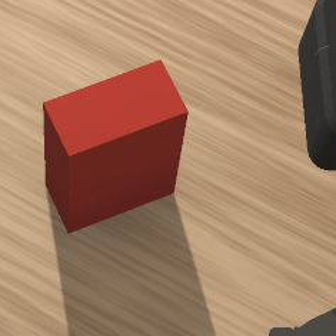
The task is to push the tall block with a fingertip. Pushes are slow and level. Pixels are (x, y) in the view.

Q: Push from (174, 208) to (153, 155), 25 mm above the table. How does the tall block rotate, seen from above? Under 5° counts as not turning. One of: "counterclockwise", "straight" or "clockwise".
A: counterclockwise
